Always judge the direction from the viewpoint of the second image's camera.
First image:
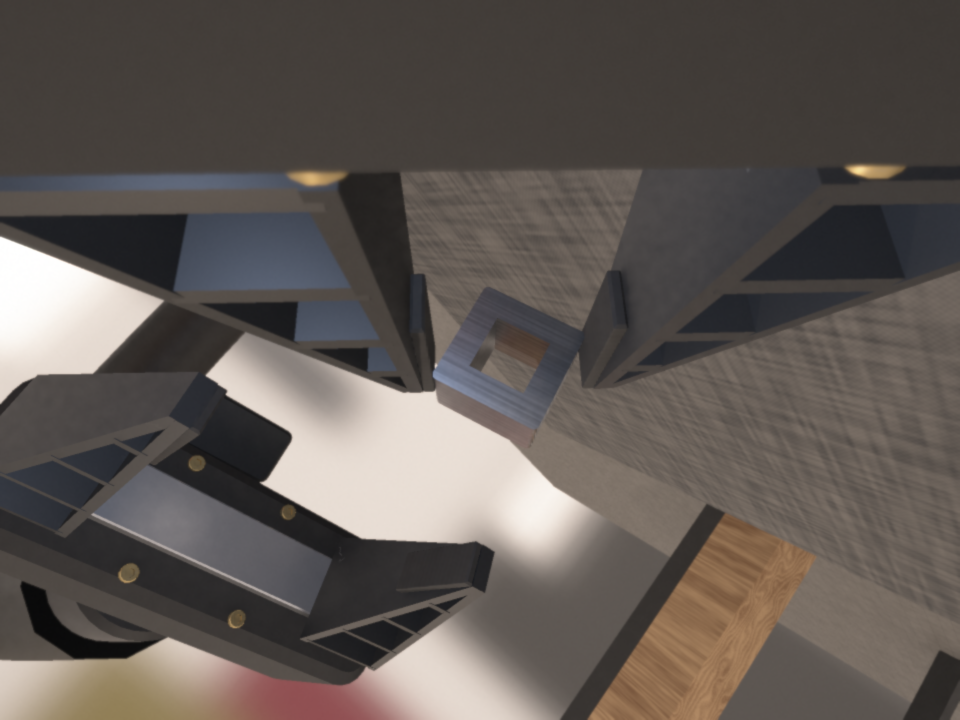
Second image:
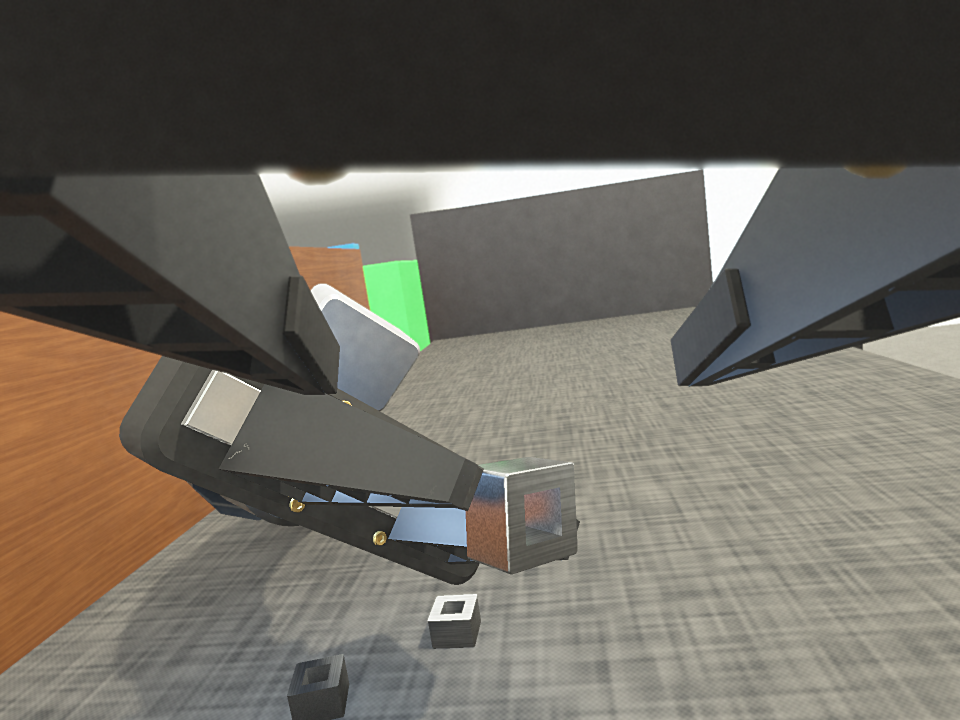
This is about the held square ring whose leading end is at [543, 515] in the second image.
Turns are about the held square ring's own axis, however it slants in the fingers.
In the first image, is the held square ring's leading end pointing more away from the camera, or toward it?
Away
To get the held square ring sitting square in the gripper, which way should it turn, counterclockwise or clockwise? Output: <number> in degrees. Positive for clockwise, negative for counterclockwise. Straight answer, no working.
30
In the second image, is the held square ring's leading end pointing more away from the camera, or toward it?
Toward
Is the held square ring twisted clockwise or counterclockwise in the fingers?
Counterclockwise
